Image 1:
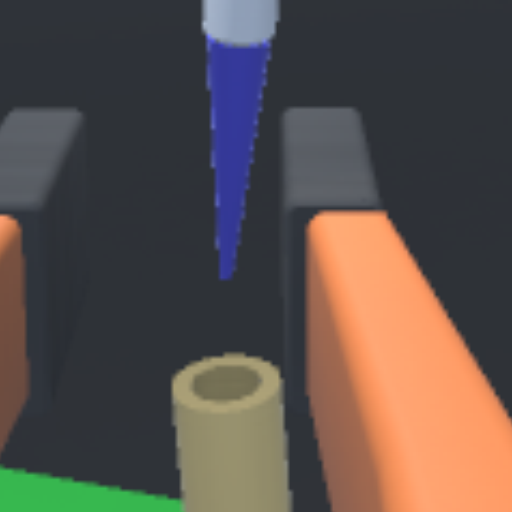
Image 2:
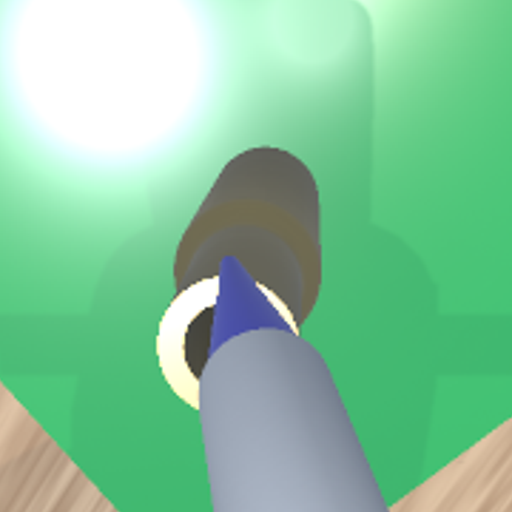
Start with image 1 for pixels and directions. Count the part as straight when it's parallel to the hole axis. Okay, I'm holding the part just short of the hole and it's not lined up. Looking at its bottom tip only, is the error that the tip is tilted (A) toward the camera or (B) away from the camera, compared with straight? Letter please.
B
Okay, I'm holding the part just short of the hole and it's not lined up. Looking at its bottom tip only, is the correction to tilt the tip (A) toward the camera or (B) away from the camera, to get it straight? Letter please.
A
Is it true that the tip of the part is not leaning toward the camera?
Yes
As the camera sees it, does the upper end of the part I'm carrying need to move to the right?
No
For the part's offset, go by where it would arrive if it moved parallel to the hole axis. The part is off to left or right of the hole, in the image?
Right
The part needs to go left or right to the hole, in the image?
Left
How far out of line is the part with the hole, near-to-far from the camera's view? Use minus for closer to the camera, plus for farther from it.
+11.8 mm
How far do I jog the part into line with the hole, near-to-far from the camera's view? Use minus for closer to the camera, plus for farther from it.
-11.8 mm
